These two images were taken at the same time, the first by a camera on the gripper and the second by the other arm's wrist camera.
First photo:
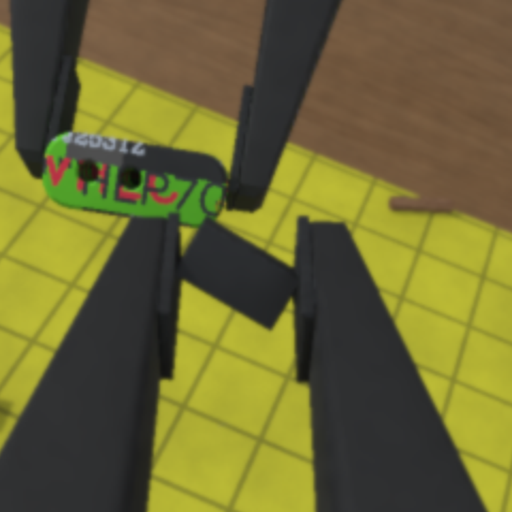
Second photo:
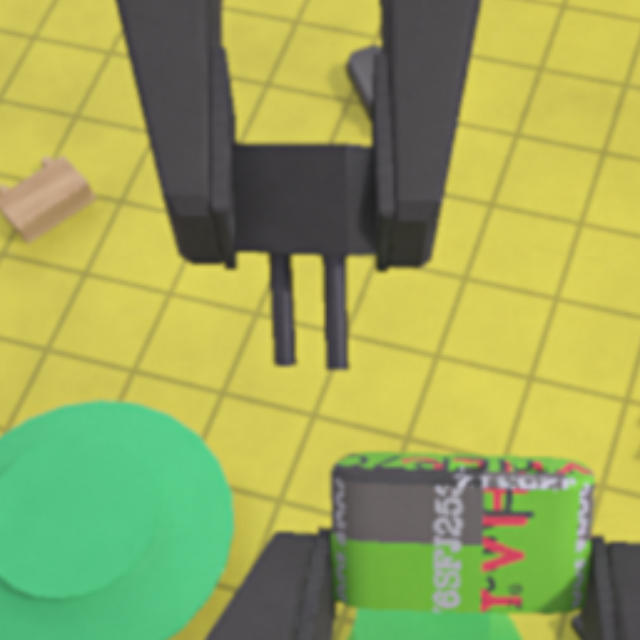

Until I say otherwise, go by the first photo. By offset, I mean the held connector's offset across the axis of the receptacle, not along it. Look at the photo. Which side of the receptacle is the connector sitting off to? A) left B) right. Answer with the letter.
B
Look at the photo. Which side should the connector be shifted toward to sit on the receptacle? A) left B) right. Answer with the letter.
A
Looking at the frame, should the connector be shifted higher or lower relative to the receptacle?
Higher
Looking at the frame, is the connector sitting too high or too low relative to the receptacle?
Too low
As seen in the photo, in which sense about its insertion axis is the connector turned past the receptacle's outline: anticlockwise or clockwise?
clockwise
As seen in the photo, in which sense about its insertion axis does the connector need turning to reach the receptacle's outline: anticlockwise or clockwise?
anticlockwise
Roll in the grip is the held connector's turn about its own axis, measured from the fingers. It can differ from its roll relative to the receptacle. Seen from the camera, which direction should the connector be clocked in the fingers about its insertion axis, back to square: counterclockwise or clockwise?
counterclockwise
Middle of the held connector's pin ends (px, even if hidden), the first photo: x=237, y=255
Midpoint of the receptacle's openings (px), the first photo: x=109, y=175
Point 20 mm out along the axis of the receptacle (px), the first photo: x=91, y=177
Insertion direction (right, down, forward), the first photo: [-0.03, -0.17, 0.99]
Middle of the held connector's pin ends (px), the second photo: x=311, y=367
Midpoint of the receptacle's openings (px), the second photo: x=499, y=467
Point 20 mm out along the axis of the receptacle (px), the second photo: x=505, y=308
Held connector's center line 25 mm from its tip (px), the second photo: x=303, y=166
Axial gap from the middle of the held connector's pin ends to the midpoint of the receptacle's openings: 10.5 mm
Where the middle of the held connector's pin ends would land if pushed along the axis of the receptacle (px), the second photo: x=313, y=443
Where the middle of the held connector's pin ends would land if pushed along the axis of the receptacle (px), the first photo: x=237, y=249
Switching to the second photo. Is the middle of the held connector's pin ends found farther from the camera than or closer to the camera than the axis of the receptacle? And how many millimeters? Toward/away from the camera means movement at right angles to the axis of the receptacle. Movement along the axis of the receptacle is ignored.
Farther, 11.4 mm
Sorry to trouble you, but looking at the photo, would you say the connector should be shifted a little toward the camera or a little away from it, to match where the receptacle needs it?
toward
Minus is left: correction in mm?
24.9 mm
